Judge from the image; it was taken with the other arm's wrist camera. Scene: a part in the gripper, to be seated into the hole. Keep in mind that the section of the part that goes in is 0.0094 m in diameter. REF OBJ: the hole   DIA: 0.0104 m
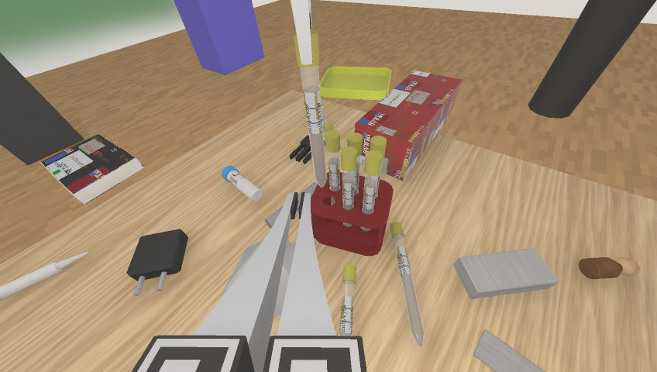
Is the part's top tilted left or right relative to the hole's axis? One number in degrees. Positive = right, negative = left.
0

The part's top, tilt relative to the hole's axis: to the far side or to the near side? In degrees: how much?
Far side, 1°

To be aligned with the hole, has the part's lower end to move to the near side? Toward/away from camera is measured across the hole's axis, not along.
No

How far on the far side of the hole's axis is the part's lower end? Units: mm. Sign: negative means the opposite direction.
-6.6

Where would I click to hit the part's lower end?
[321, 186]

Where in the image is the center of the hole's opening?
[329, 200]

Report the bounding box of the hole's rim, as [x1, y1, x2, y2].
[323, 195, 335, 204]

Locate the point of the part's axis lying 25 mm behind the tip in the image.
[319, 161]

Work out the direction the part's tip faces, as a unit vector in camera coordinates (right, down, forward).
[0.07, 0.68, 0.73]

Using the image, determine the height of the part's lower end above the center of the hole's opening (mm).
25.4 mm

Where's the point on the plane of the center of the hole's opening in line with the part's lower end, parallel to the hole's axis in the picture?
[324, 206]

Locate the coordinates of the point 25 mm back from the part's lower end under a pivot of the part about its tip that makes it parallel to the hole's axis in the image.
[319, 162]
